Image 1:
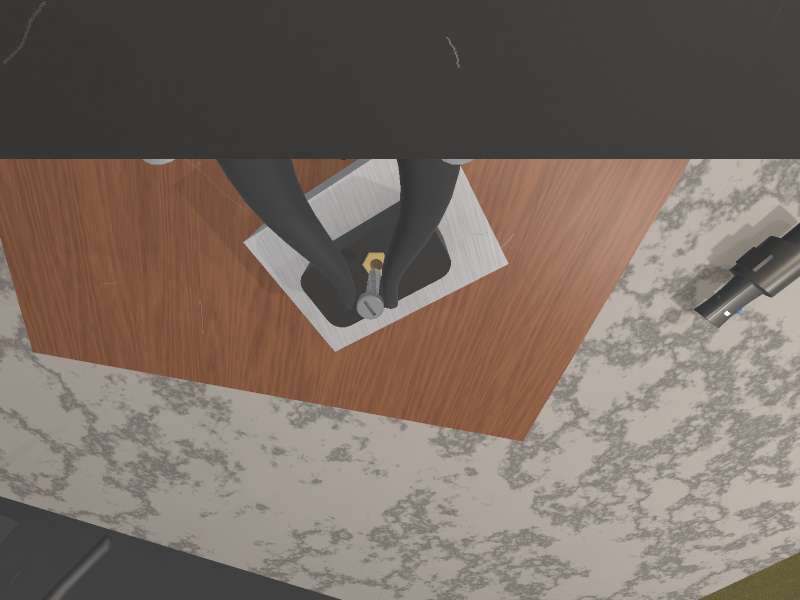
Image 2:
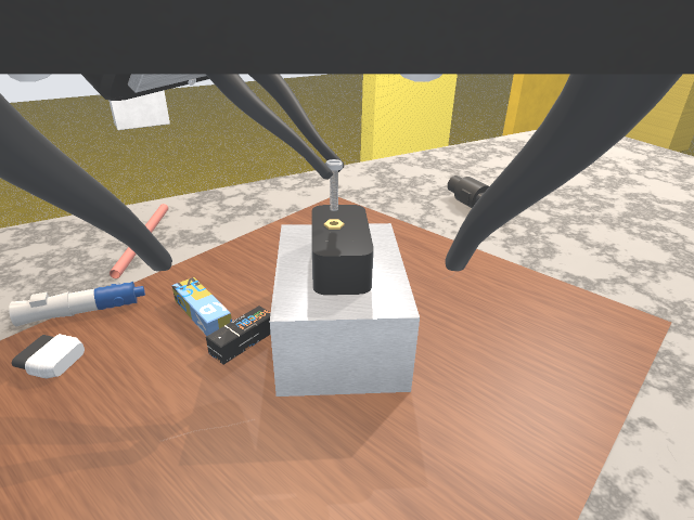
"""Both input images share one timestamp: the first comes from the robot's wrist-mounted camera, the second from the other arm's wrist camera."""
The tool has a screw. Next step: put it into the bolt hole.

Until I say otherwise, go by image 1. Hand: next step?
It's lined up and straight, so guide it straight in.
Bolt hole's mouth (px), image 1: [376, 264]
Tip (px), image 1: [375, 273]
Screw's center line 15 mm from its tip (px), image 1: [372, 290]
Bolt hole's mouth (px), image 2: [334, 223]
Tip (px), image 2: [334, 209]
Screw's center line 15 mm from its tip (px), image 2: [334, 185]
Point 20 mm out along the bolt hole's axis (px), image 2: [334, 192]
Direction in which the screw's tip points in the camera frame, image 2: [-0.01, 0.85, 0.52]
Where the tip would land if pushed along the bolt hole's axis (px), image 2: [334, 223]
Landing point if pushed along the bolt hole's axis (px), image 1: [376, 264]
